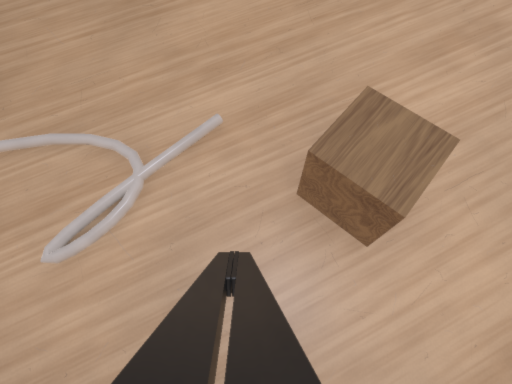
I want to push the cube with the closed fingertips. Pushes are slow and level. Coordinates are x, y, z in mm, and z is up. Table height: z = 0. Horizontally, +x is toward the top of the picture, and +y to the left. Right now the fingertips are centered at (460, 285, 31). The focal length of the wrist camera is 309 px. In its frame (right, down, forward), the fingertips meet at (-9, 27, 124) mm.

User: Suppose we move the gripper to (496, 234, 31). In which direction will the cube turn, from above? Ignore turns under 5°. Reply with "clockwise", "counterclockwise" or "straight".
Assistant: straight

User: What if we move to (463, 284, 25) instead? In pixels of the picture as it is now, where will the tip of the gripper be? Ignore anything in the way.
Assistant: (237, 254)

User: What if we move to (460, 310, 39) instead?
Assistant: (165, 255)
